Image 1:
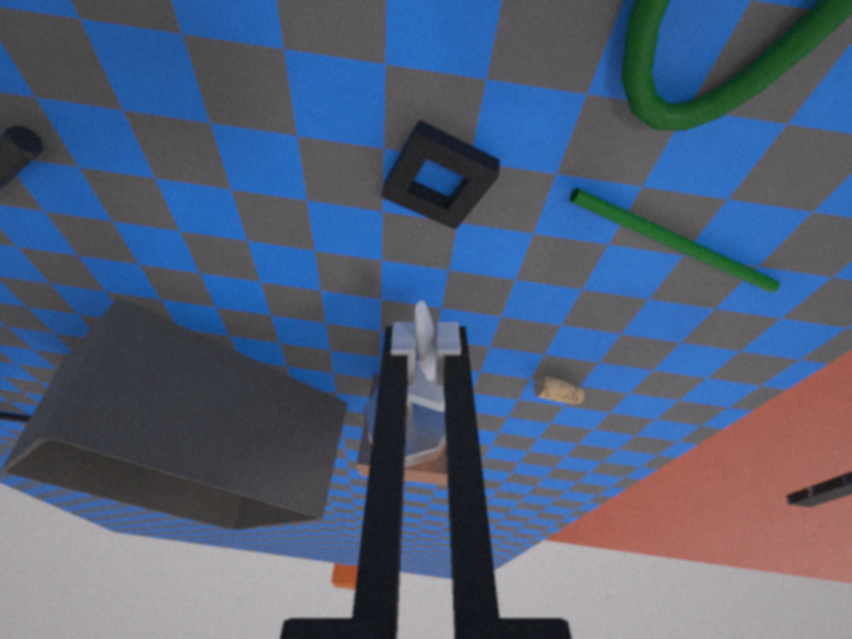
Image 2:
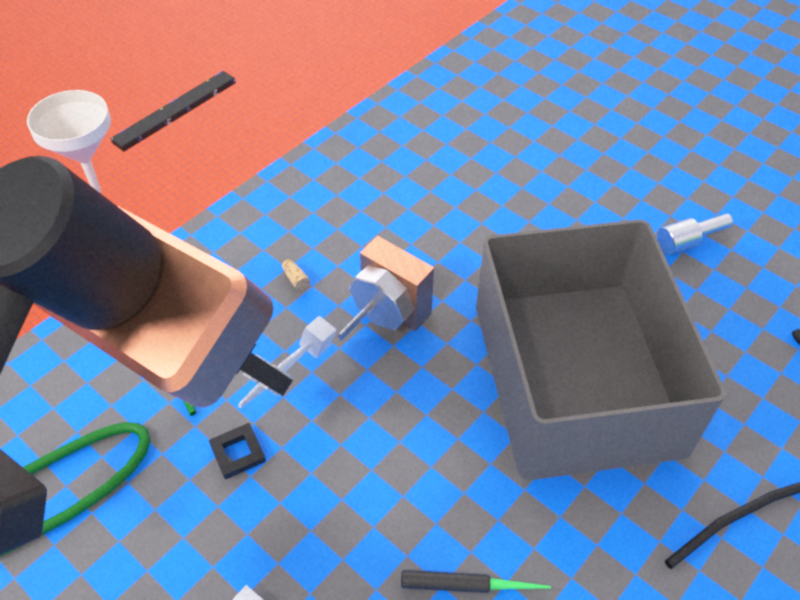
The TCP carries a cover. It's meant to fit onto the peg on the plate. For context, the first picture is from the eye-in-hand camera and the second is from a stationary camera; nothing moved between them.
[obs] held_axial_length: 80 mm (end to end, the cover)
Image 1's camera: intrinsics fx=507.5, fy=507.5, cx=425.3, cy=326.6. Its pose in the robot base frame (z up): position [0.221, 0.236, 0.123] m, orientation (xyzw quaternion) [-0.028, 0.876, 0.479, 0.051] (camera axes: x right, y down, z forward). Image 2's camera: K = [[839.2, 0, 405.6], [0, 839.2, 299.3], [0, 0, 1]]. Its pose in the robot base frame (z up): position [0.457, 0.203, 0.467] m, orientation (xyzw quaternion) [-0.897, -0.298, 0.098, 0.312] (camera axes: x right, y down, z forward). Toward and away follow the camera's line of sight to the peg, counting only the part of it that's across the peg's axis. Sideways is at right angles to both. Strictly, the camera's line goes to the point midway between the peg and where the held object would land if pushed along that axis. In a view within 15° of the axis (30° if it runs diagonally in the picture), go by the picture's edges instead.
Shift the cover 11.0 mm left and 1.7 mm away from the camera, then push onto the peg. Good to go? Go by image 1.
No. Tilt the cover's rear end 3.6° right and 10.3° away from the camera, pivoting on its leading end. Twist it 12.7° counterclockwise, as seen from its rear end. Then make that move, and slide it straight on.
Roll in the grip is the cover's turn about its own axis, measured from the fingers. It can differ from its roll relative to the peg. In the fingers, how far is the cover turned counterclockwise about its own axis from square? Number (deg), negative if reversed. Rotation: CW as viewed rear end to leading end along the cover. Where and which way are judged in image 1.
-19.0
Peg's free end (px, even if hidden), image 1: [407, 385]
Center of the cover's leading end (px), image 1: [433, 386]
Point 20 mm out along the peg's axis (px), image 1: [405, 363]
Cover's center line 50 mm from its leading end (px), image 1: [426, 345]
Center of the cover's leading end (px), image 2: [324, 330]
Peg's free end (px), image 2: [340, 337]
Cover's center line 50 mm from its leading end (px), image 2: [273, 375]
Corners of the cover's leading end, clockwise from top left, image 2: [319, 315], [337, 329], [330, 346], [312, 332]
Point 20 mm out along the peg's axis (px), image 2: [320, 357]
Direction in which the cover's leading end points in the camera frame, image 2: [0.55, -0.52, 0.65]
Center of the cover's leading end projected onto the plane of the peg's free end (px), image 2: [327, 328]
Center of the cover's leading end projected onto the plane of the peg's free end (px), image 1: [433, 388]
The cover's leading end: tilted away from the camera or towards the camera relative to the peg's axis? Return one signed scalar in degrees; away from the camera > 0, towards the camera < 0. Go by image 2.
10.5
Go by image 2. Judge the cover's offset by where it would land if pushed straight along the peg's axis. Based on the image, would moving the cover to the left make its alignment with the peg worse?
Yes
